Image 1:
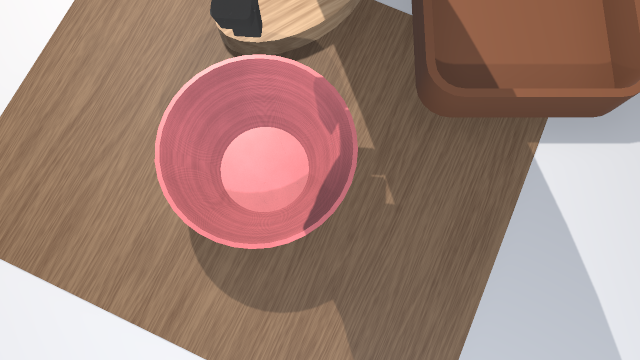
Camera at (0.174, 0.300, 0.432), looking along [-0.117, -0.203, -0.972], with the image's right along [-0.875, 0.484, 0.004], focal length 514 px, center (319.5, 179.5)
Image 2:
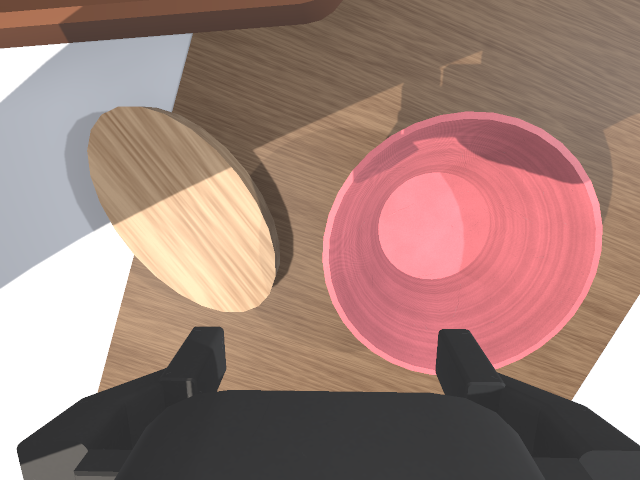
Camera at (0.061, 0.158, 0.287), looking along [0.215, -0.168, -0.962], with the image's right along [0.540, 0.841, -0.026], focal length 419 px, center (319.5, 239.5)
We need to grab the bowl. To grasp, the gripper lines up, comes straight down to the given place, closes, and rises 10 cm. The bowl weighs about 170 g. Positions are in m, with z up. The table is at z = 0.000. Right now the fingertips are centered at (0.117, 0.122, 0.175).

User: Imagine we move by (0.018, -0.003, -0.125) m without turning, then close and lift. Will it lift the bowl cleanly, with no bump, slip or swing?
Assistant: No.
